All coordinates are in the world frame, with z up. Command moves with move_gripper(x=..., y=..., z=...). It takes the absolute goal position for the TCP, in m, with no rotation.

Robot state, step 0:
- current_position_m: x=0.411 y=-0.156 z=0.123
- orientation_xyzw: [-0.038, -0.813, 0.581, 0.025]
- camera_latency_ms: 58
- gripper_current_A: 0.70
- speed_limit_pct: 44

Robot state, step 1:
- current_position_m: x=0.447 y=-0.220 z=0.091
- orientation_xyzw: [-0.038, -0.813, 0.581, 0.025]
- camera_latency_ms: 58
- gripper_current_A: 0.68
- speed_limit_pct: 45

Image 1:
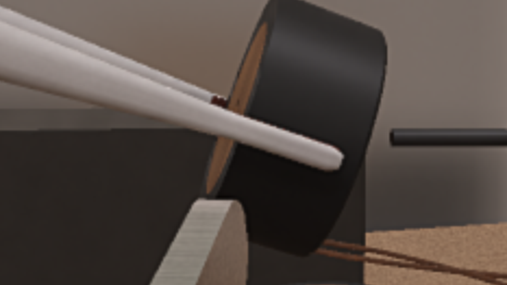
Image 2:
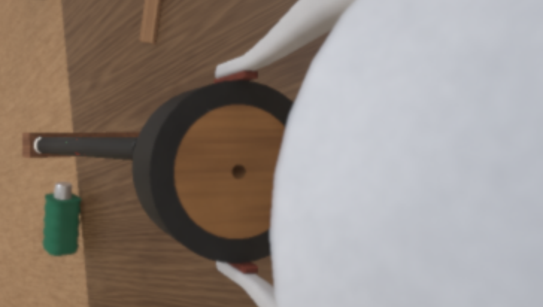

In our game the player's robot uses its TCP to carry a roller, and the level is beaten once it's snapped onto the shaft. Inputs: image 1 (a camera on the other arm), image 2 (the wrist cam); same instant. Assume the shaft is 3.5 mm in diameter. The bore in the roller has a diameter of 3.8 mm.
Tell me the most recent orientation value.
[-0.038, -0.813, 0.581, 0.025]
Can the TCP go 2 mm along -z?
move_gripper(x=0.447, y=-0.220, z=0.089)
